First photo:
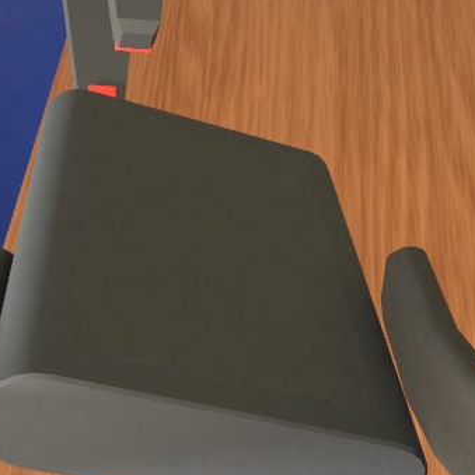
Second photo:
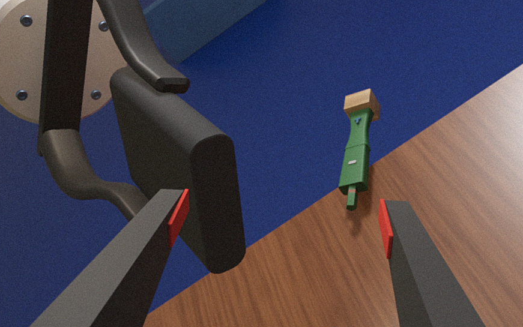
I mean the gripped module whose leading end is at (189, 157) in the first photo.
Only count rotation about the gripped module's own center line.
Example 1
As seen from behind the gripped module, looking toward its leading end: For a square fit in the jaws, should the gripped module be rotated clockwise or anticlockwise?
Anticlockwise

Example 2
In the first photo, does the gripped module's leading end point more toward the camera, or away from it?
Away
